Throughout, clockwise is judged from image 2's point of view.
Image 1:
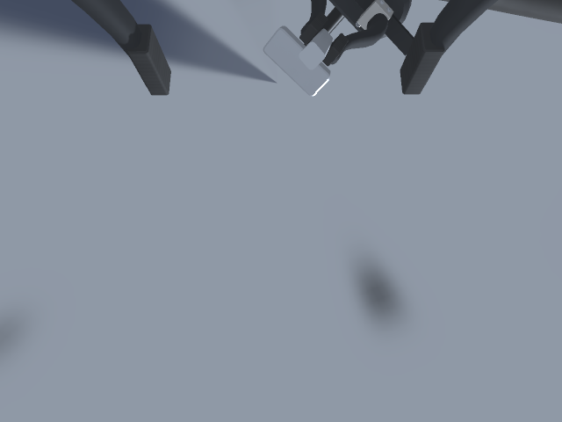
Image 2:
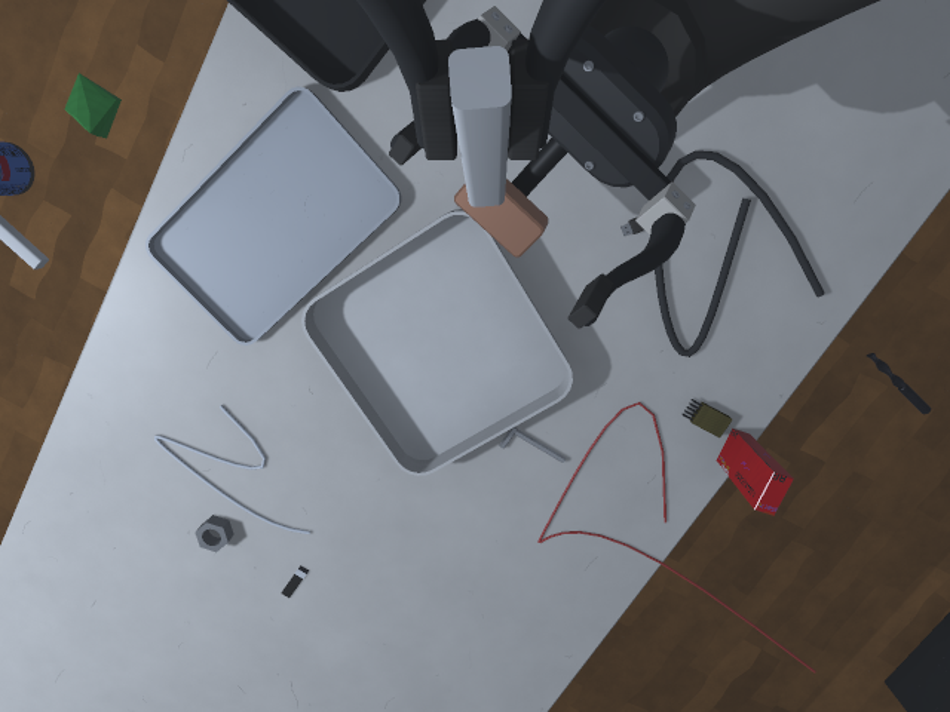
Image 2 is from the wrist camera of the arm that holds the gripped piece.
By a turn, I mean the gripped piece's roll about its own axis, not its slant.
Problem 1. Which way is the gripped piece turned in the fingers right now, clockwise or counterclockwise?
counterclockwise
